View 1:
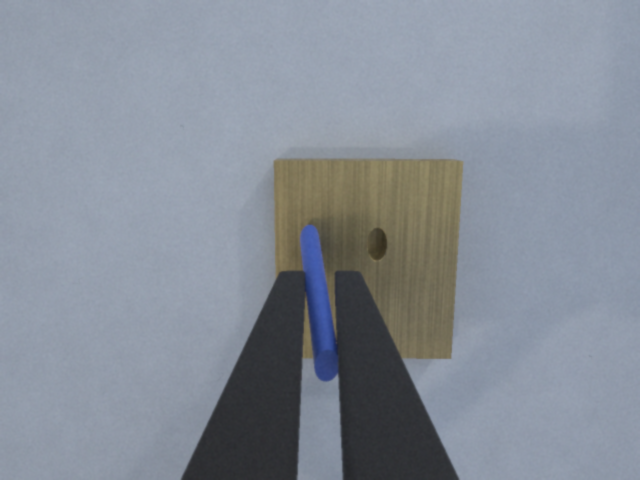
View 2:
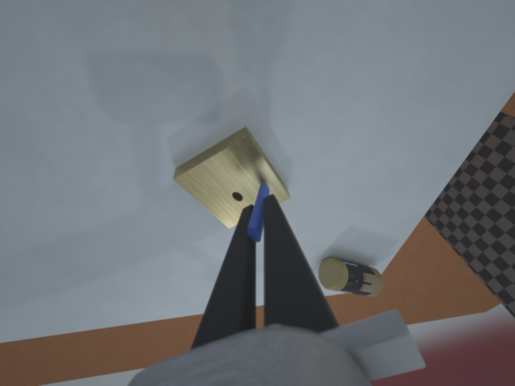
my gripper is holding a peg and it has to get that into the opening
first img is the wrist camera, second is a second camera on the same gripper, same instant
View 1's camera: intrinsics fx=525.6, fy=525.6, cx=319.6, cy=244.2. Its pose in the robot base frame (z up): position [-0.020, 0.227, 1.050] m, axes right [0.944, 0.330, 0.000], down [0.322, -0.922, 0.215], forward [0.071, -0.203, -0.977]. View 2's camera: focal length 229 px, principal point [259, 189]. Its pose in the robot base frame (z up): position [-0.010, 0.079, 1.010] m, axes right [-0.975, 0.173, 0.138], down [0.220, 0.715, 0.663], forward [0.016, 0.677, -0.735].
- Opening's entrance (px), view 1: [377, 244]
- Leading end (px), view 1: [309, 238]
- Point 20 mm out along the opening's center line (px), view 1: [384, 259]
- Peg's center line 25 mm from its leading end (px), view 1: [316, 287]
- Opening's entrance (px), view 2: [237, 196]
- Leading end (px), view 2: [265, 188]
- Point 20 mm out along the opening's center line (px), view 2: [239, 216]
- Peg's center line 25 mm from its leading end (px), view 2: [260, 205]
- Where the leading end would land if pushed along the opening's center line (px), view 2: [264, 185]
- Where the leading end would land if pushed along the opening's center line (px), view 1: [309, 236]

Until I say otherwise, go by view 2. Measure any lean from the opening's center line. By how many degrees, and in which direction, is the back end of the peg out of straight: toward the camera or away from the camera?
17.2°, toward the camera

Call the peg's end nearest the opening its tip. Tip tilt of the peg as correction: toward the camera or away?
As correction, the tip should be tilted 17.2° toward the camera.

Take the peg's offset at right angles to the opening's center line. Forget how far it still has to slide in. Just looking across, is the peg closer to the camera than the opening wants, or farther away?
closer

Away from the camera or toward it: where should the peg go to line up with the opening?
Away from it

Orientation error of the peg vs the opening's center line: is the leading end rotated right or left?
Right

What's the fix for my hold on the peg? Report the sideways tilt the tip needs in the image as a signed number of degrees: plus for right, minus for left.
-13.2°

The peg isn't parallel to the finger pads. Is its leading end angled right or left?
Right
